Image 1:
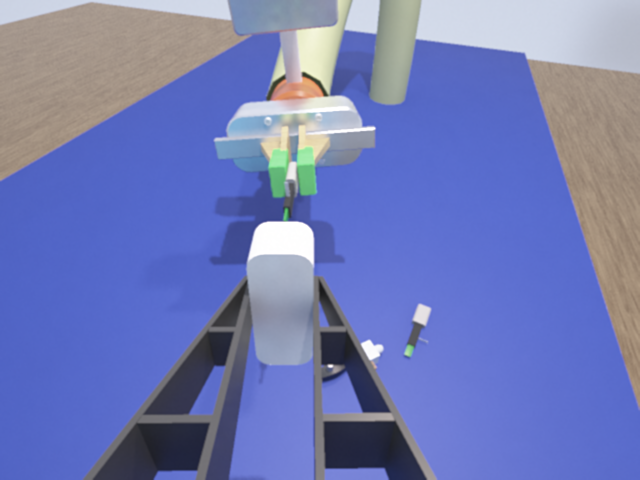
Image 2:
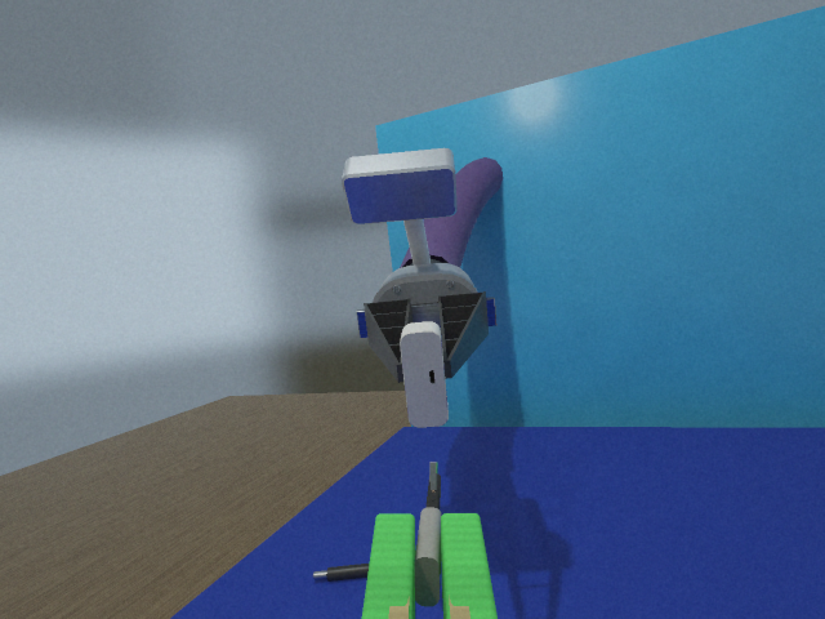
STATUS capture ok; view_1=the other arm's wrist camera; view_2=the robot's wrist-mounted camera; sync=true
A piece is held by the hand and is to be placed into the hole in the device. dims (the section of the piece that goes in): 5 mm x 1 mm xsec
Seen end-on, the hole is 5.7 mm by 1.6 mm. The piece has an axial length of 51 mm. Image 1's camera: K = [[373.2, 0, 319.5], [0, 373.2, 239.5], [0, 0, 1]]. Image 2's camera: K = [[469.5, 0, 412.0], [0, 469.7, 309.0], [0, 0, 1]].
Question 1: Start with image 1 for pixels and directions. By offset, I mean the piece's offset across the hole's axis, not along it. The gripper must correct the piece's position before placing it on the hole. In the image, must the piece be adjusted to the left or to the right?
To the left
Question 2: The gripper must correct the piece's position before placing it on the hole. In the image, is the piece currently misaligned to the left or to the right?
To the right
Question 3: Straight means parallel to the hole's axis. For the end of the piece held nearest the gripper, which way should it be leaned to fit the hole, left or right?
left
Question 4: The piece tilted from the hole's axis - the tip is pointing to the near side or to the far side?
far side
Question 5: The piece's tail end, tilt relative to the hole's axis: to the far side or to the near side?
near side
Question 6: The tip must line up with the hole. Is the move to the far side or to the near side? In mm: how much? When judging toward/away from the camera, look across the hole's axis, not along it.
11 mm to the near side
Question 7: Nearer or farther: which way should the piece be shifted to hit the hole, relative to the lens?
Nearer
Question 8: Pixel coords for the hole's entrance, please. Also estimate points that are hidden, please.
(275, 276)
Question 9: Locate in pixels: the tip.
(285, 224)
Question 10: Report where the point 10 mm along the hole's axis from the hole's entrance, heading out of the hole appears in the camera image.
(277, 257)
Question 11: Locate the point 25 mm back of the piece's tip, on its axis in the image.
(290, 195)
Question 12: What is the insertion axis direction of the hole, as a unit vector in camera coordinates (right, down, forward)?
[0.02, 0.55, -0.84]
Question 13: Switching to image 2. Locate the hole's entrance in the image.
(432, 376)
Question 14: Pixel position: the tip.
(436, 469)
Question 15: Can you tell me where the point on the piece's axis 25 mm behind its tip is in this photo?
(432, 513)
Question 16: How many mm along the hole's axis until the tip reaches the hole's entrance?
51 mm
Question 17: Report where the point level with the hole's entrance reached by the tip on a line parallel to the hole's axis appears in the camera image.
(434, 402)
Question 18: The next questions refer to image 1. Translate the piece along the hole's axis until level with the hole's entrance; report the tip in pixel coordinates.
(276, 303)
